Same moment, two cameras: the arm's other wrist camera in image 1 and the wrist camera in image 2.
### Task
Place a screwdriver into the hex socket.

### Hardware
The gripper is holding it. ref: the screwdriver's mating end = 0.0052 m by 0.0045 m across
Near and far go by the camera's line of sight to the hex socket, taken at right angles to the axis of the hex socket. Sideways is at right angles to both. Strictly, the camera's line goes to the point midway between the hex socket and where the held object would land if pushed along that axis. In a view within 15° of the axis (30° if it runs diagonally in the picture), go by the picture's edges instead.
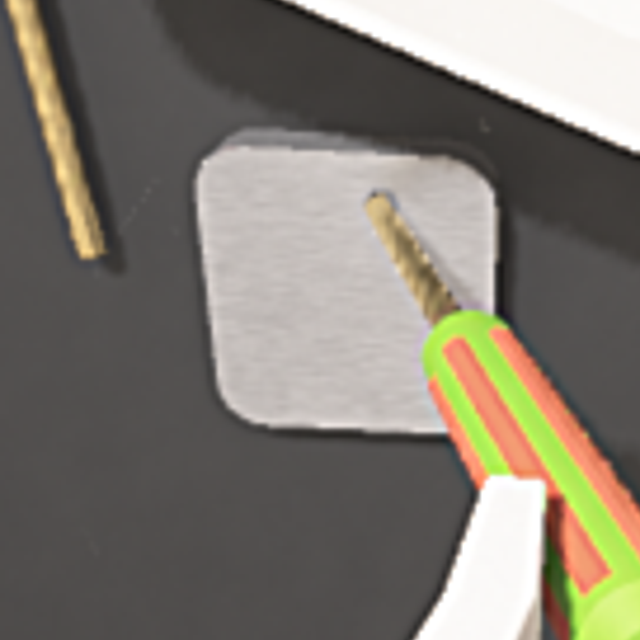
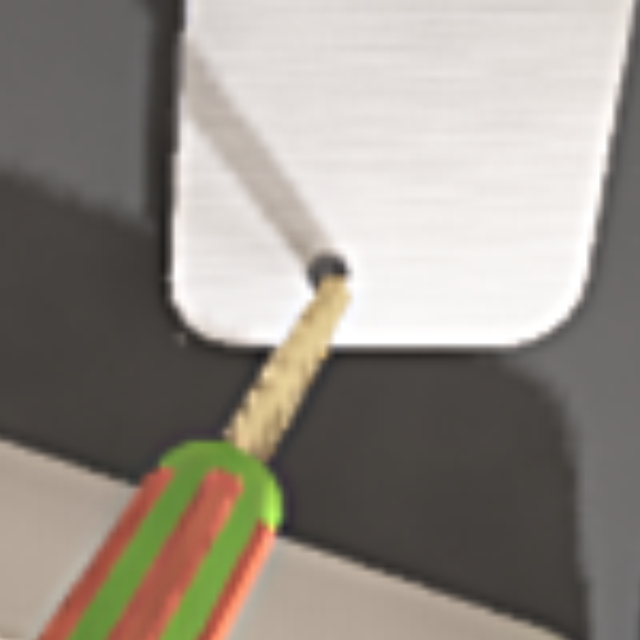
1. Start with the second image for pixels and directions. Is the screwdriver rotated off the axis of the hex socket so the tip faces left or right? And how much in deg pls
17.9 degrees right

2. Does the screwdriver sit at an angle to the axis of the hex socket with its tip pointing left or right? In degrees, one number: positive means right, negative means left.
17.9

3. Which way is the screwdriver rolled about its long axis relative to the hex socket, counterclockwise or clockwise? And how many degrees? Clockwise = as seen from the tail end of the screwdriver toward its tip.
Hard to tell from this view: somewhere between 32.0 degrees clockwise and 7.0 degrees counterclockwise. I'd look again from closer, or from another side.
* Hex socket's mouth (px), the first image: (382, 206)
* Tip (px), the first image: (377, 207)
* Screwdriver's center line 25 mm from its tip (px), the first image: (407, 256)
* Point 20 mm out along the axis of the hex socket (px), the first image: (363, 246)
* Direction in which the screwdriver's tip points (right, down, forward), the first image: [-0.35, -0.46, 0.82]
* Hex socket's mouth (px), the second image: (329, 274)
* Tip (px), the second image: (334, 294)
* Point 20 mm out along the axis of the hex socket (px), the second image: (357, 325)
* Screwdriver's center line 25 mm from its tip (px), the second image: (294, 362)
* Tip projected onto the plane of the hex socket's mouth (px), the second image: (328, 284)
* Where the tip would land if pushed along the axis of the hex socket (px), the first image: (381, 199)

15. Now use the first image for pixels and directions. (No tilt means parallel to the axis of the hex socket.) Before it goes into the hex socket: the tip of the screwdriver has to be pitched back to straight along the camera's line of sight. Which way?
Toward the lens

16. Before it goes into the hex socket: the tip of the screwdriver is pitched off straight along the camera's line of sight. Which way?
Away from the lens
